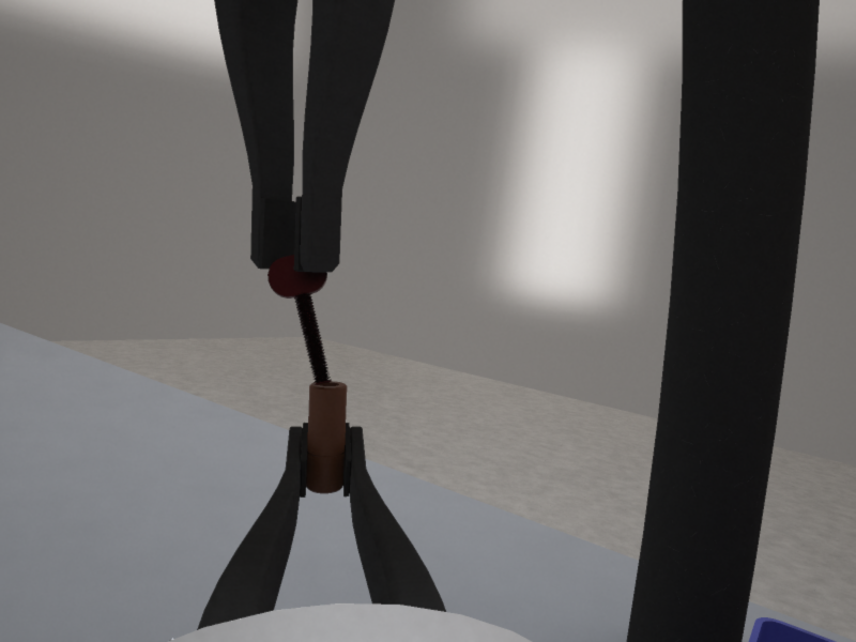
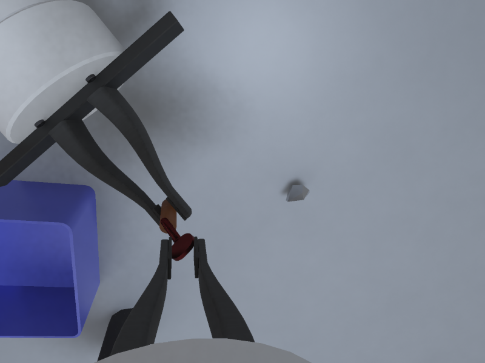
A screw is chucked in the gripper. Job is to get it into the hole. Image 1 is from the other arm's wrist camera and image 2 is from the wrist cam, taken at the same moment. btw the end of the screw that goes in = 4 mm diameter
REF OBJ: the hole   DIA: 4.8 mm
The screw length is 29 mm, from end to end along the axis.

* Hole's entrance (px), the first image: [328, 384]
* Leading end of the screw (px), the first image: [323, 383]
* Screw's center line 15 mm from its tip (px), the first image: [307, 317]
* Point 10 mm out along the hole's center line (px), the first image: [330, 340]
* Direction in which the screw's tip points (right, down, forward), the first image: [0.25, 0.96, -0.10]
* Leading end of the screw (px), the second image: [164, 220]
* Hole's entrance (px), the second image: [168, 226]
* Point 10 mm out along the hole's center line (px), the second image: [167, 237]
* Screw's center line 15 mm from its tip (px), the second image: [174, 236]
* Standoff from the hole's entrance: 1.0 mm
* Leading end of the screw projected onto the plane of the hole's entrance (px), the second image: [164, 219]
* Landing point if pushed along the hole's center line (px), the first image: [322, 388]
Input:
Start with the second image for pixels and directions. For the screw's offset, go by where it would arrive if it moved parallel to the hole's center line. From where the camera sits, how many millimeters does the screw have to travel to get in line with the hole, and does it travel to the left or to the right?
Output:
2.1 mm, to the right
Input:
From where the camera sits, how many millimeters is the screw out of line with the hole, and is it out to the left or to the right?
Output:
2.1 mm, to the left
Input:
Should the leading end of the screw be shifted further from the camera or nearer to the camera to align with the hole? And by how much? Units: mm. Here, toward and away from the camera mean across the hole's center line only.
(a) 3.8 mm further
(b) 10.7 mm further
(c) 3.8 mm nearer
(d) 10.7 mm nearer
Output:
a
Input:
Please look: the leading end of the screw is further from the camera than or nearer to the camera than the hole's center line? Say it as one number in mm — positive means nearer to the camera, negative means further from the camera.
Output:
+3.8
